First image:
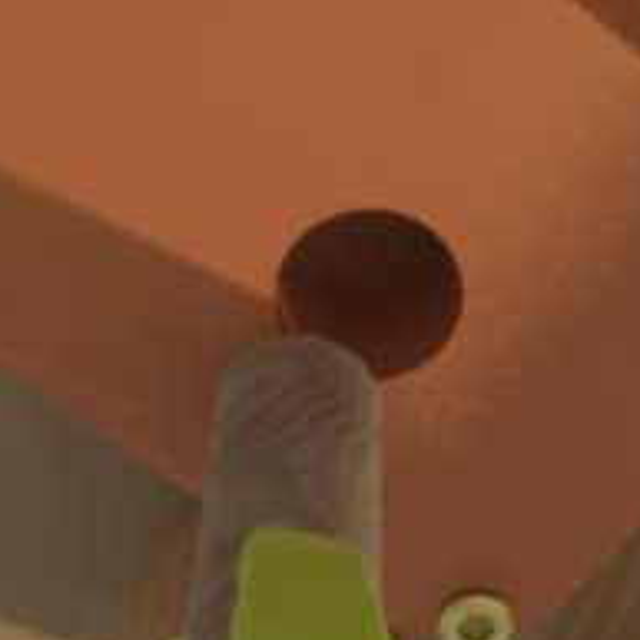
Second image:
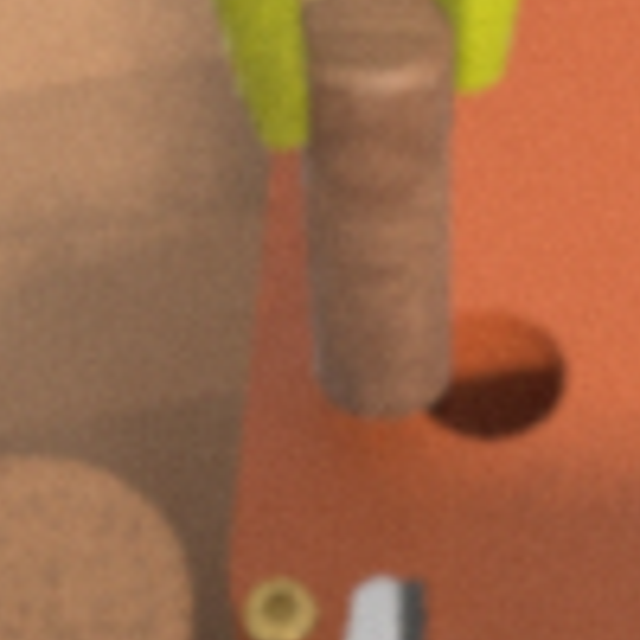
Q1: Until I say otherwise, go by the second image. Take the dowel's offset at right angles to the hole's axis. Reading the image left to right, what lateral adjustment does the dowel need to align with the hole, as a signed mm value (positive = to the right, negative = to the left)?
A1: +10.8 mm

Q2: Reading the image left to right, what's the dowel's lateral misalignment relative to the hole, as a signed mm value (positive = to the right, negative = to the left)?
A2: -10.8 mm

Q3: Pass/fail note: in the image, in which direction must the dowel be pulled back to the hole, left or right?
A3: Right

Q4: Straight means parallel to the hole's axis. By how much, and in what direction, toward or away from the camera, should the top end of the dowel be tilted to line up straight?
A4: 3° toward the camera

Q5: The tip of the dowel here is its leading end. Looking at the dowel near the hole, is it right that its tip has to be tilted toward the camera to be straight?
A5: No

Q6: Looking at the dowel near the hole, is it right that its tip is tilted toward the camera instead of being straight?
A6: Yes
